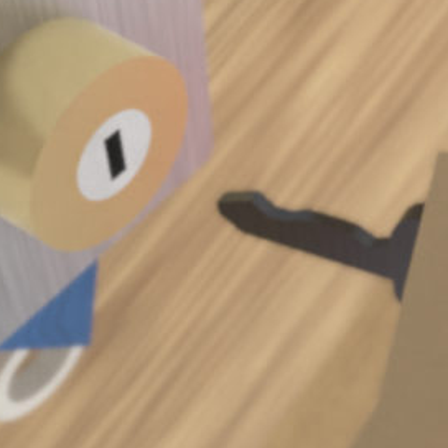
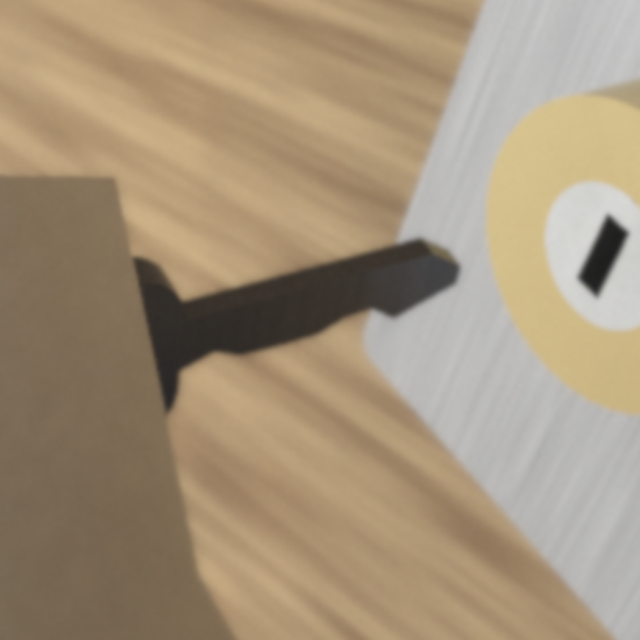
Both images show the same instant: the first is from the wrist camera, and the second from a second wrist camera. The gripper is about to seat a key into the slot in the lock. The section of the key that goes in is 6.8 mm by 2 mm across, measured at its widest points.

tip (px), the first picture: (221, 202)
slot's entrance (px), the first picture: (115, 155)
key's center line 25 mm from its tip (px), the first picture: (402, 258)
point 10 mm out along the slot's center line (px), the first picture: (176, 189)
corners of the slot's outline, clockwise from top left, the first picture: (103, 140), (119, 127), (126, 169), (111, 181)
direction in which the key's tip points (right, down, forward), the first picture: [-0.93, -0.26, 0.28]
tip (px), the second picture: (452, 266)
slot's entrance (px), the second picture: (603, 256)
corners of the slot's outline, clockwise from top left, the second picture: (607, 212), (631, 232), (598, 299), (576, 278)
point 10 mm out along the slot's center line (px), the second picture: (513, 284)
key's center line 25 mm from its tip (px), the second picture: (165, 344)
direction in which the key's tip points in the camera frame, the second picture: [0.94, -0.23, 0.24]
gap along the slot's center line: 14.9 mm
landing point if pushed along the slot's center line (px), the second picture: (588, 225)
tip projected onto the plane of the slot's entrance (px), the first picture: (130, 151)
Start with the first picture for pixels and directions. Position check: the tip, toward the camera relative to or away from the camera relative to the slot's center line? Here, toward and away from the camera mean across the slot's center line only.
away
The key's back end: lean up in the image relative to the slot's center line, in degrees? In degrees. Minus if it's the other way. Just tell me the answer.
+11
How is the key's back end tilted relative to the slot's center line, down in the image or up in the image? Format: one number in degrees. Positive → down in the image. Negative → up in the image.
-11
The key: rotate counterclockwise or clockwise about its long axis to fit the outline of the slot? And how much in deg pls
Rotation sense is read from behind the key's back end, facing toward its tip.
0 degrees
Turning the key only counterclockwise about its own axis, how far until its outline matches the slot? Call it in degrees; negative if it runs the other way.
0
